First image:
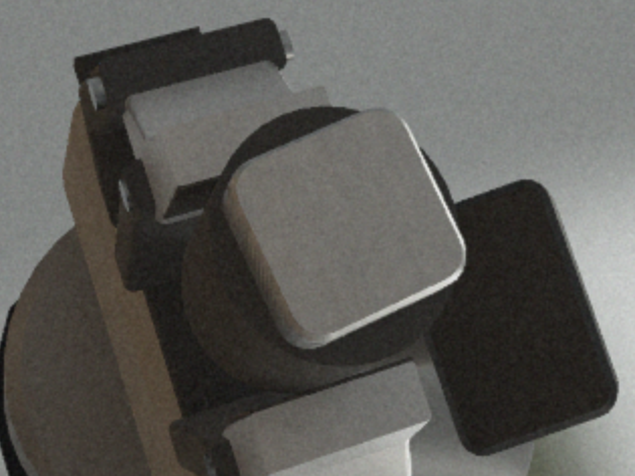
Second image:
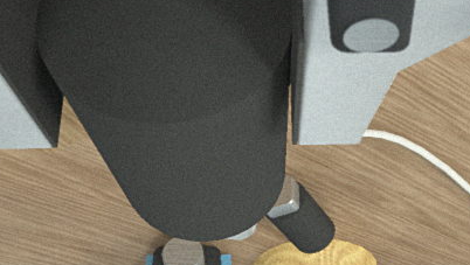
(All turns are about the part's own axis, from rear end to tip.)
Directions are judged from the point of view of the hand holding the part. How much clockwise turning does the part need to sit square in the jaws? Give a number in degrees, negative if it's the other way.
-8
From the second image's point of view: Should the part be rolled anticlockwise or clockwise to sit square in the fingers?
Anticlockwise
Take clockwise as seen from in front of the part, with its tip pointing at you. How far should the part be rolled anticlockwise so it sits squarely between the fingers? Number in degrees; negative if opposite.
-8
